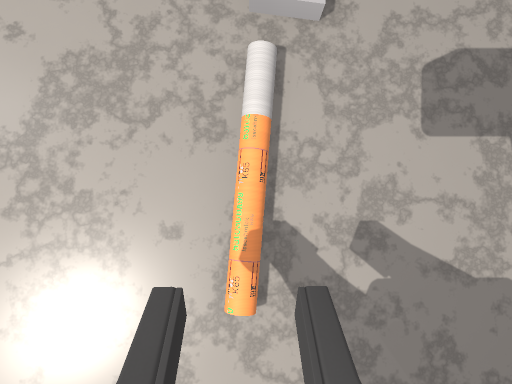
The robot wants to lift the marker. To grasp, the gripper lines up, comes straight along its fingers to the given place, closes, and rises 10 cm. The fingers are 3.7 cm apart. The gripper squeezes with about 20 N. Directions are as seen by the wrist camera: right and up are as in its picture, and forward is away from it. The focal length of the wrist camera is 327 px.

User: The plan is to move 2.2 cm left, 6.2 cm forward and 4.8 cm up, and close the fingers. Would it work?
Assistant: No

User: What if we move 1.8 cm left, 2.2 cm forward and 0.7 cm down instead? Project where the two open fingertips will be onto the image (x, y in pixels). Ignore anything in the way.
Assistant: (152, 299) and (245, 299)

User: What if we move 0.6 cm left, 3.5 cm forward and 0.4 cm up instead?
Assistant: (188, 265) and (272, 265)

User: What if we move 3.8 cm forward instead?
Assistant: (203, 273) and (285, 272)
